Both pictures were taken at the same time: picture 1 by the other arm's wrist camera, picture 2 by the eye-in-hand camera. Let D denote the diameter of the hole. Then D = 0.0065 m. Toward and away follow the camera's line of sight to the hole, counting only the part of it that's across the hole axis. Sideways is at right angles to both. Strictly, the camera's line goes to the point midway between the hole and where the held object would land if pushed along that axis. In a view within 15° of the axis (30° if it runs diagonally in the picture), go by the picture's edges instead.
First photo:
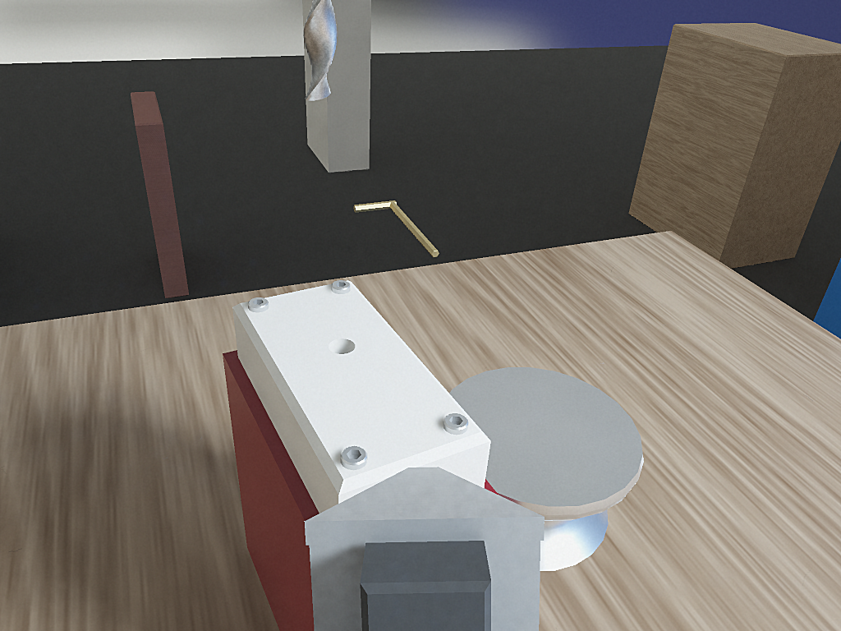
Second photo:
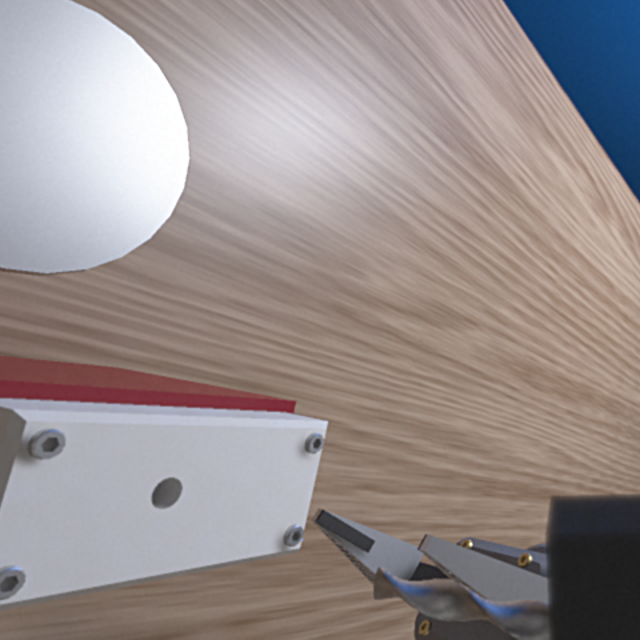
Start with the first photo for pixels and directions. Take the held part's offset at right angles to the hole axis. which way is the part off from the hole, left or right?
left
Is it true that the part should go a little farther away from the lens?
No
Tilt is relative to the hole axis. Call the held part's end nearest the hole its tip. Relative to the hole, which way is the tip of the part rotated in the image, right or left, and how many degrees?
Left, 4 degrees
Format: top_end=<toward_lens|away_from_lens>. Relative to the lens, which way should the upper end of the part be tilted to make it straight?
top_end=away_from_lens
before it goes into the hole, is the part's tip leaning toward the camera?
no
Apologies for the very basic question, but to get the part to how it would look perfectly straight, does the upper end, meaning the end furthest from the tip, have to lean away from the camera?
Yes
